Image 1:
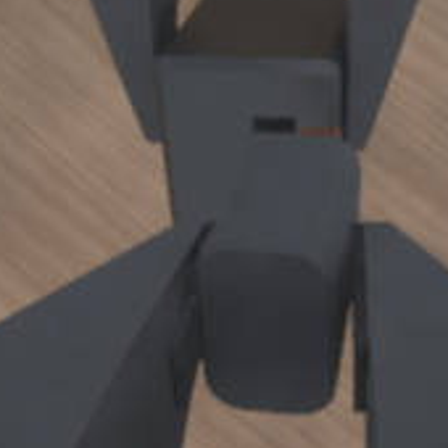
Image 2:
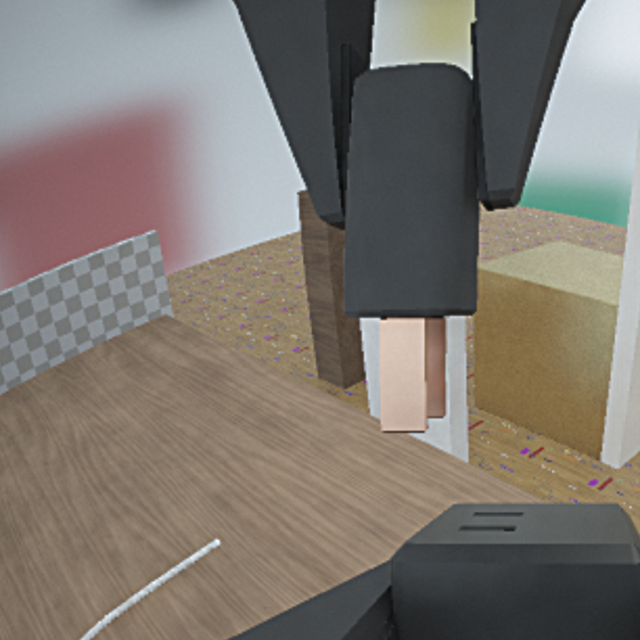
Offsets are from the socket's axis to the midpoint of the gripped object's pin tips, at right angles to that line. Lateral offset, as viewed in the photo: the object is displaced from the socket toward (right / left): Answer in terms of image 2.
Left

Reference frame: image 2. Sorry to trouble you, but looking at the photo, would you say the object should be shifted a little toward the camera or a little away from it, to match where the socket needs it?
away

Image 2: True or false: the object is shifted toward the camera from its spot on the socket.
True

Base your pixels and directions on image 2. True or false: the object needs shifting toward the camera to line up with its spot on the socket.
False

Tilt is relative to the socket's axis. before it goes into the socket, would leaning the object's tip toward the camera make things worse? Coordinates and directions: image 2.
no

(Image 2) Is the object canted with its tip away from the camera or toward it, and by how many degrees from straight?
Tip away from the camera, 8.3°
